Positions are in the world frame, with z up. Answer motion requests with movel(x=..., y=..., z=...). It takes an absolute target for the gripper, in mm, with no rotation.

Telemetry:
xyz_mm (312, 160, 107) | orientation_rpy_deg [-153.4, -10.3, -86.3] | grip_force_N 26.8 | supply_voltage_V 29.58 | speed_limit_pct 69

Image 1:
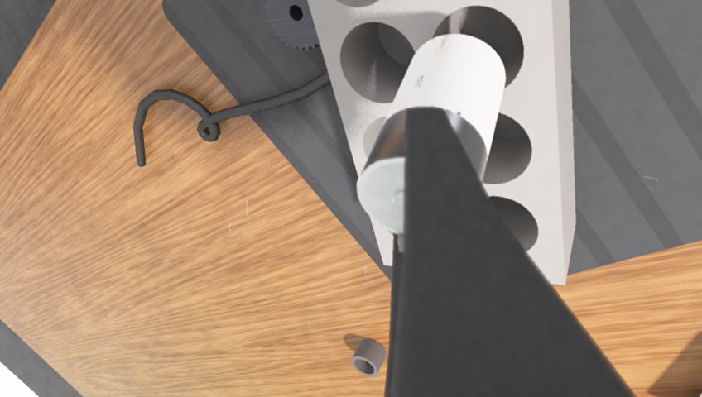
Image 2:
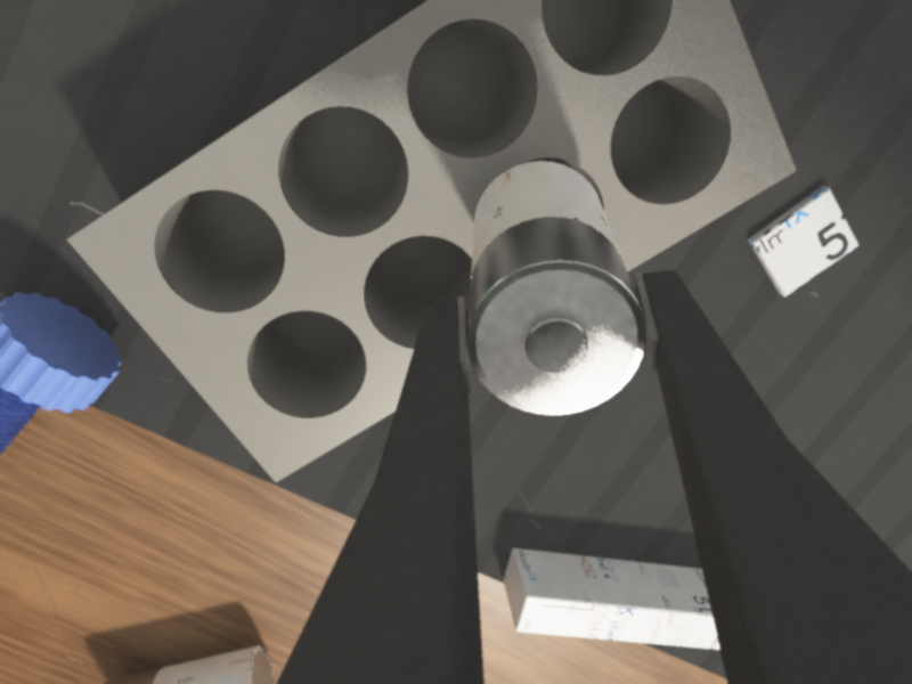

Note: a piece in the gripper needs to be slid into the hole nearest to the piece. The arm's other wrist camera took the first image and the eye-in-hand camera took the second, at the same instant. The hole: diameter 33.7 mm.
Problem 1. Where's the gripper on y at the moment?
160
